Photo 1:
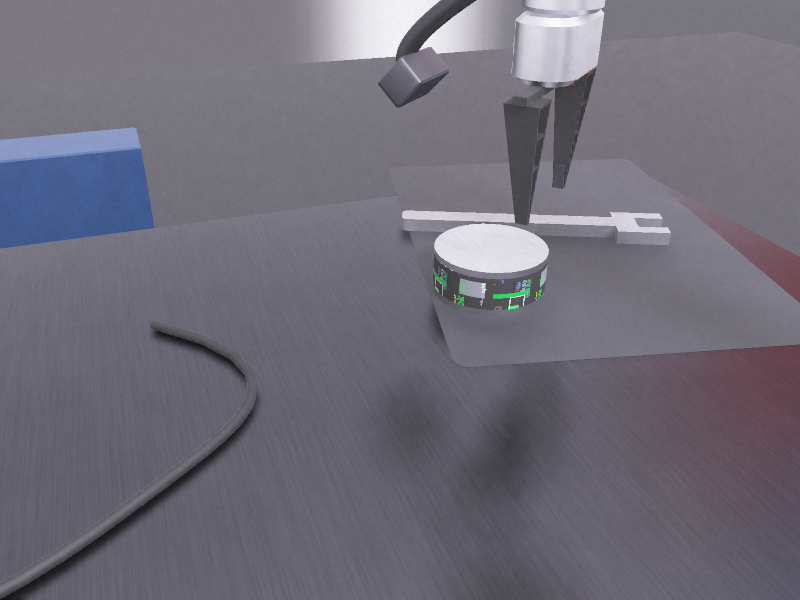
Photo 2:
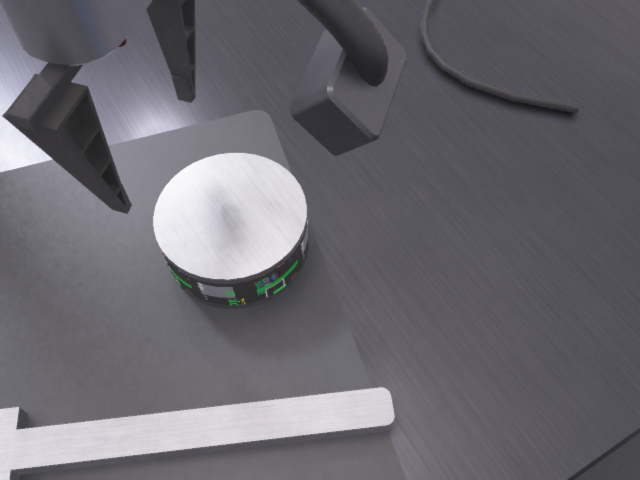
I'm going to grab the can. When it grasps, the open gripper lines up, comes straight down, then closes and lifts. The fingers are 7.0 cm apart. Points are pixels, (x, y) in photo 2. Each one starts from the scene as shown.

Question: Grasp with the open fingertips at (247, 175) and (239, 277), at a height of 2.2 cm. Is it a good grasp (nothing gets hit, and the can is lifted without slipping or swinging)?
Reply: No.

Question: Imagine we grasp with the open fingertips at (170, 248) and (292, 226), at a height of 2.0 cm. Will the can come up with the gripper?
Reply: No
